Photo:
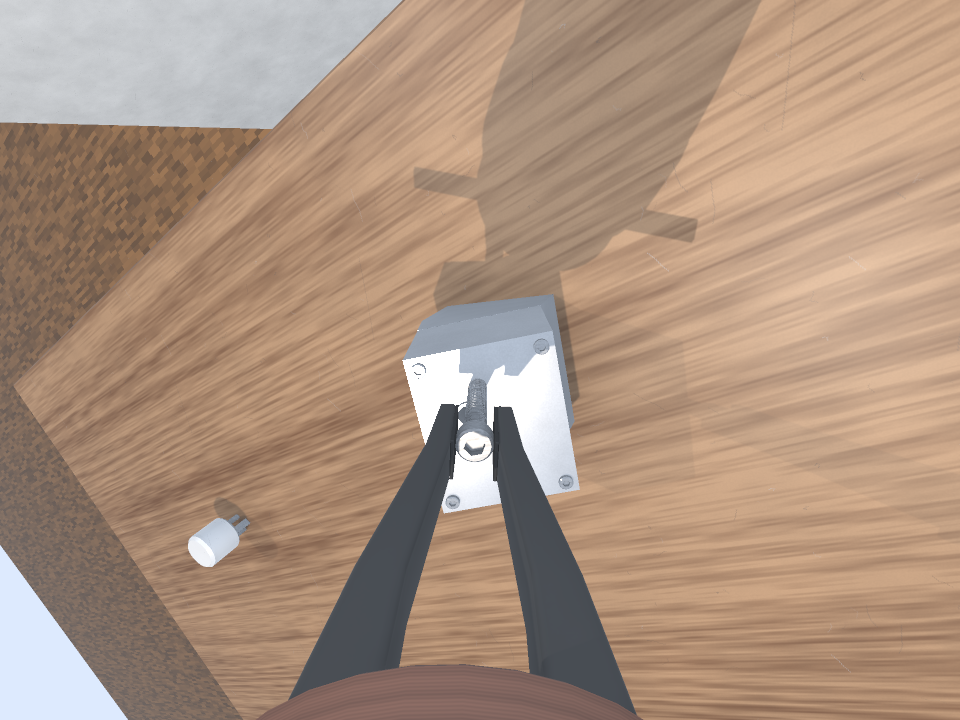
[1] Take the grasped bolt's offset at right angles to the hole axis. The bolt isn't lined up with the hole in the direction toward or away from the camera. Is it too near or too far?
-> Too near

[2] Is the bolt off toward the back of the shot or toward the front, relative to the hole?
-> Toward the front

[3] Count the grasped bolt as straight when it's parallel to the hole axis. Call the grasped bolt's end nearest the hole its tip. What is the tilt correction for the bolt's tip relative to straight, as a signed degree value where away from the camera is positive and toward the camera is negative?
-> +2°

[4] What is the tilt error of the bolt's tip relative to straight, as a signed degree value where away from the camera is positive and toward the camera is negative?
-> -2°

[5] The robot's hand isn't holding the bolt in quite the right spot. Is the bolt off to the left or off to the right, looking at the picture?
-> It's off to the right.
